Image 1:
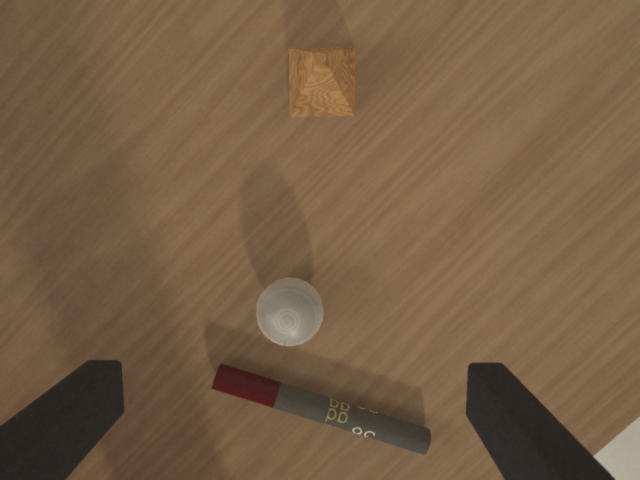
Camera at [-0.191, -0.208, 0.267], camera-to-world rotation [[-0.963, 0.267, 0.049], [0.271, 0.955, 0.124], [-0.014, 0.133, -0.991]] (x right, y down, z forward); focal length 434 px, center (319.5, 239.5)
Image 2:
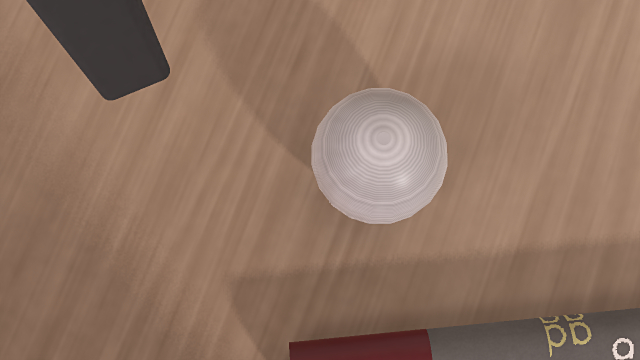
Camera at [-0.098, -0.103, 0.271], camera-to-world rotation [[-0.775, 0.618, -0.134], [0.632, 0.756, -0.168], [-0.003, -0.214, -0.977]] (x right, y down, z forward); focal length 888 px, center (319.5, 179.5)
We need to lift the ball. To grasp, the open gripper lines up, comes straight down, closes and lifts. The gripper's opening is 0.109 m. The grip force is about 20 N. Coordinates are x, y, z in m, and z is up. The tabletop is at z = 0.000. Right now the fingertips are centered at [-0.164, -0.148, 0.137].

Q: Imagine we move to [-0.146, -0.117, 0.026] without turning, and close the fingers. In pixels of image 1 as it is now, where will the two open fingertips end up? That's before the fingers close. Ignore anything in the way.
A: [200, 354] and [387, 355]

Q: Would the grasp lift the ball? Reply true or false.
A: false
